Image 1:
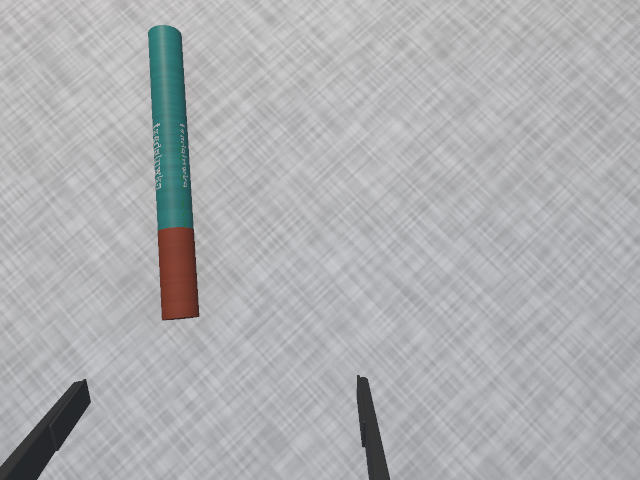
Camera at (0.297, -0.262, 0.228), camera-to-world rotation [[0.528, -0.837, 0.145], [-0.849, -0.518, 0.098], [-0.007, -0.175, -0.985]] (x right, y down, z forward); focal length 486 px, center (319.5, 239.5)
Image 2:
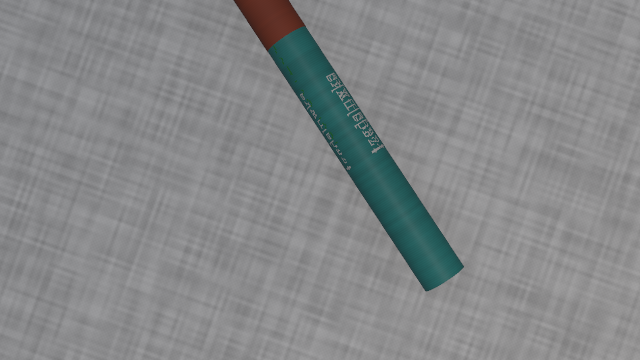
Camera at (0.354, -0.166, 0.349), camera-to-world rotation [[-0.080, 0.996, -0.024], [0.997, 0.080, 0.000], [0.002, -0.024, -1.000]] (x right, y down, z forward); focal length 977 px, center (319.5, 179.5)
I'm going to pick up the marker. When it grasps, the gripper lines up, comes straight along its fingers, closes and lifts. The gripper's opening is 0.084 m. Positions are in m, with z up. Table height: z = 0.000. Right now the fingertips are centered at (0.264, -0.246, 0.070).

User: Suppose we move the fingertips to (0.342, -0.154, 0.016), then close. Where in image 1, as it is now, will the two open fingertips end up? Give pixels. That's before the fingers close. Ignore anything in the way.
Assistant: (86, 118) and (266, 116)

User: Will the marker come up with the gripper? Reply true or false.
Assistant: false
